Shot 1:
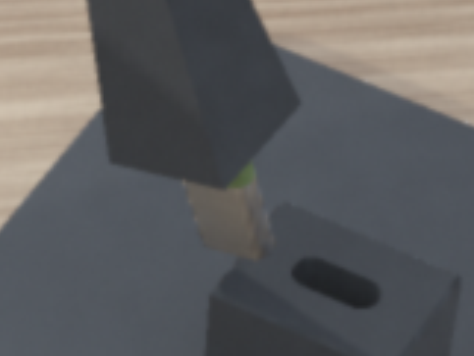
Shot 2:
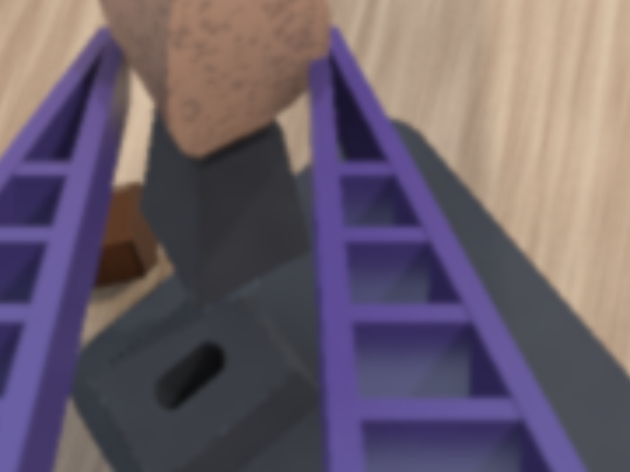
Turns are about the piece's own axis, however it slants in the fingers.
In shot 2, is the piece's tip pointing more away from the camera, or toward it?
Away

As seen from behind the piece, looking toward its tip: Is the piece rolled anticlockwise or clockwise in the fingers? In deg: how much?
30° anticlockwise
